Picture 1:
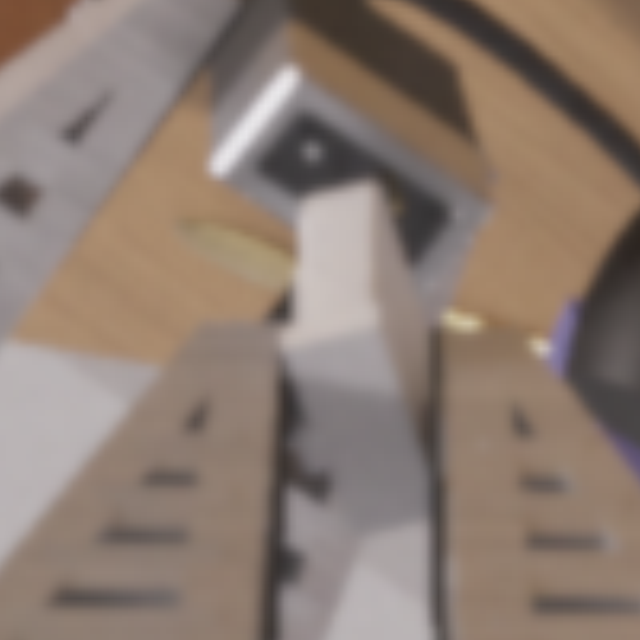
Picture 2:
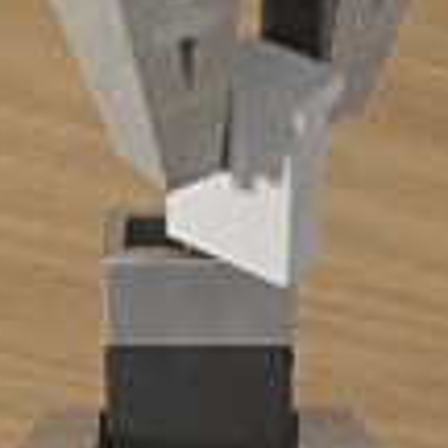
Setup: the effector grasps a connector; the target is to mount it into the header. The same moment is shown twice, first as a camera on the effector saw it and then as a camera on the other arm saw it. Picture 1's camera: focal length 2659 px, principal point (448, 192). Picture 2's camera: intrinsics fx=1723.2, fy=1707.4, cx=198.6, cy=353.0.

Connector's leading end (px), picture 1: (367, 269)
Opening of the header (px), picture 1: (356, 191)
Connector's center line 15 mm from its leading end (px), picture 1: (365, 417)
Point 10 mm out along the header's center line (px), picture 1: (367, 266)
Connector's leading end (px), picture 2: (242, 247)
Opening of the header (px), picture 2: (199, 232)
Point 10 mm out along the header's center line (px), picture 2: (198, 115)
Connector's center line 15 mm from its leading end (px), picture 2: (246, 77)
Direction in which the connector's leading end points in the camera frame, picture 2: [0.00, 0.74, 0.67]
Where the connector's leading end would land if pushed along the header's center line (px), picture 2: (242, 255)
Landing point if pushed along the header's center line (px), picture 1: (366, 264)
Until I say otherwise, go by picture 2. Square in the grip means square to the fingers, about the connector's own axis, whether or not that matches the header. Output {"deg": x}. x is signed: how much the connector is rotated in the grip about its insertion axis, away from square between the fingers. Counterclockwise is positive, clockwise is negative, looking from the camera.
{"deg": 18}
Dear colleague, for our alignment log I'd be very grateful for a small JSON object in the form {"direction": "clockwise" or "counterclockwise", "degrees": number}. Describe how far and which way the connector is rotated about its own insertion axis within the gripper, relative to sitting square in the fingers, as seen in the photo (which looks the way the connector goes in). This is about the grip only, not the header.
{"direction": "counterclockwise", "degrees": 18}
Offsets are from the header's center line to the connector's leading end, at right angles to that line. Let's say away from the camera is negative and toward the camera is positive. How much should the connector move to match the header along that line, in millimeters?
-3.3 mm
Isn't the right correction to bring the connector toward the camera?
No
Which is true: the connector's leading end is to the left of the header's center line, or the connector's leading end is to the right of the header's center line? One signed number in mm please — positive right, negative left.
3.3
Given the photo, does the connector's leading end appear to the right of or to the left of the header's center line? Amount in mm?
Right, 3.3 mm
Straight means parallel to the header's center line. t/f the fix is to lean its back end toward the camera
false
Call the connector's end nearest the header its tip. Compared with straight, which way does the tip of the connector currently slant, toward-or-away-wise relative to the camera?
Away from the camera
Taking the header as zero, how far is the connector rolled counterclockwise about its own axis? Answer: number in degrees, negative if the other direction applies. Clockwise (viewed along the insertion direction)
-36
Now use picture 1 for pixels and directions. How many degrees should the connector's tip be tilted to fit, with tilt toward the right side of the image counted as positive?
-5°
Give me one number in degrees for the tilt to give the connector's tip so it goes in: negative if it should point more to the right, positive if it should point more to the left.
+5°
